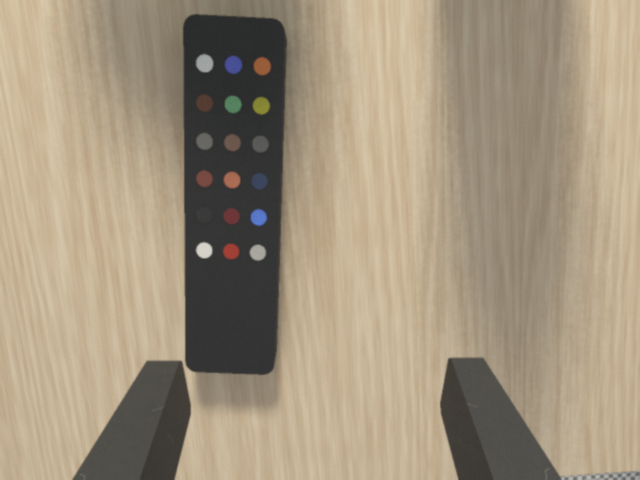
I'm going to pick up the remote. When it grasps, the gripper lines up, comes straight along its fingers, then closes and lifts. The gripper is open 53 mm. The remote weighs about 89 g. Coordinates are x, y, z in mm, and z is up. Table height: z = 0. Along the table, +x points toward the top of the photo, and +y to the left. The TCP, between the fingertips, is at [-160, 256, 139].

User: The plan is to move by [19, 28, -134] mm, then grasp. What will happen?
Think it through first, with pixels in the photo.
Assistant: Open fingertips: [198, 209] and [312, 208]
Their height above the table: 5 mm
Way in: a finger hits the remote at [184, 237].
Answer: A finger hits the remote on the way in.
